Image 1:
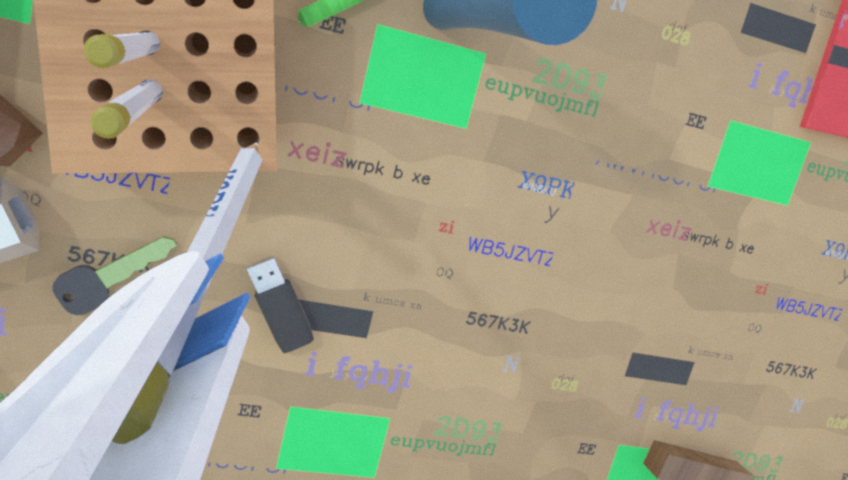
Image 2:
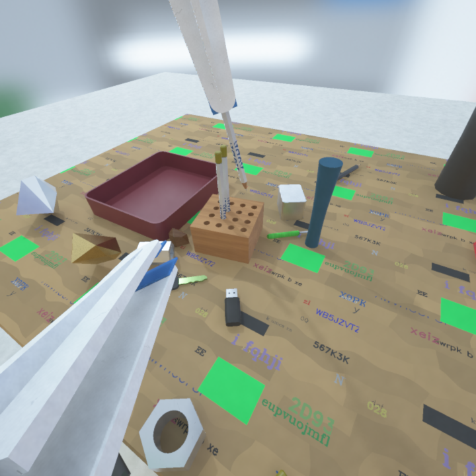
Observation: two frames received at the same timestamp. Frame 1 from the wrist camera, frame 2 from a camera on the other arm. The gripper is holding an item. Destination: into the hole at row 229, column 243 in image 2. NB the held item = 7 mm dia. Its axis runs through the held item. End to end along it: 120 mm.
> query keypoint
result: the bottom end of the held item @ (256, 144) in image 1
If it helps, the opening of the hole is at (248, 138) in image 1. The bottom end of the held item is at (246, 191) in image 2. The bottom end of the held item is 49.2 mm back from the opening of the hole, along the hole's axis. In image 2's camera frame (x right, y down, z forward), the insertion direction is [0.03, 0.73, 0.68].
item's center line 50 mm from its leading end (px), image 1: (221, 217)
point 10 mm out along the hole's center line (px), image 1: (248, 142)
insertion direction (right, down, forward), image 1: [-0.23, -0.28, 0.93]
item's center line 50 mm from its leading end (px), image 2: (234, 147)
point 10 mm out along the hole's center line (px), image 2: (243, 223)
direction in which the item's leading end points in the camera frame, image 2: [0.24, 0.63, 0.74]
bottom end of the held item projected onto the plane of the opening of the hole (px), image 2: (246, 227)
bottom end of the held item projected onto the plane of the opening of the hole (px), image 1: (253, 122)

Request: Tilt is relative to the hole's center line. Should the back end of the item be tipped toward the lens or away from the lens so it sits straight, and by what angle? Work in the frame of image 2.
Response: Away from the lens, 7°

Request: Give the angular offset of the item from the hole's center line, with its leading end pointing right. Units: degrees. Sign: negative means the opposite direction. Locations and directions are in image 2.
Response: +12

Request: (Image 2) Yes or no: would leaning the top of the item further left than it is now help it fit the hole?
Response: no

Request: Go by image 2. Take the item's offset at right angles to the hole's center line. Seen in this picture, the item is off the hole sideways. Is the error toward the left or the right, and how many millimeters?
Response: Toward the right, 3.6 mm

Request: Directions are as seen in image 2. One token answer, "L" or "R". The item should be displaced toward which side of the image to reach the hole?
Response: L

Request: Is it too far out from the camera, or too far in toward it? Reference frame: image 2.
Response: Too far out from the camera, 4.6 mm.

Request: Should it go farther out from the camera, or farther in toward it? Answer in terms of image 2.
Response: Farther in toward the camera, 4.6 mm.
